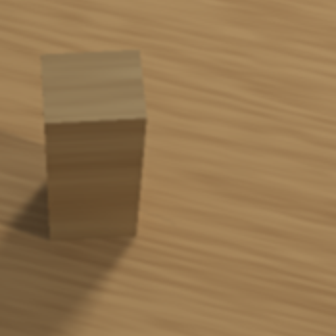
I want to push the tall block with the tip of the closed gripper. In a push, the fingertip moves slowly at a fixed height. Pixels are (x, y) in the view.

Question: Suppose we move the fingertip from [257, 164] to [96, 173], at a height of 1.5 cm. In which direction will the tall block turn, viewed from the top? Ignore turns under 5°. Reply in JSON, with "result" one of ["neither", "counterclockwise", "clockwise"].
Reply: {"result": "counterclockwise"}
